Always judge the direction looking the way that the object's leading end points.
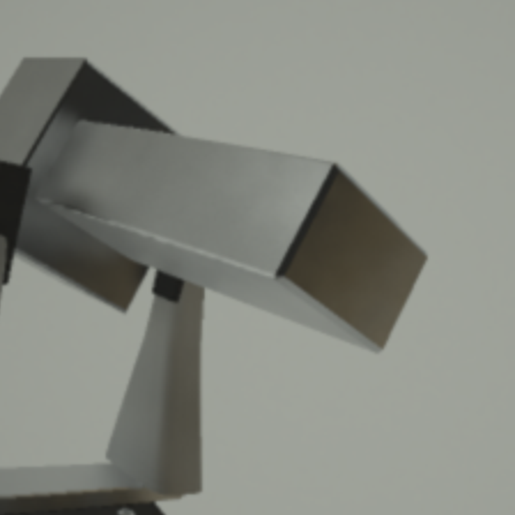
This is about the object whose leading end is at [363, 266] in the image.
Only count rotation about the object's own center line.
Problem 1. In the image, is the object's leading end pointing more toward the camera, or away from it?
toward

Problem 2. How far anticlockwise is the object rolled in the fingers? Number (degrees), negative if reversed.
19
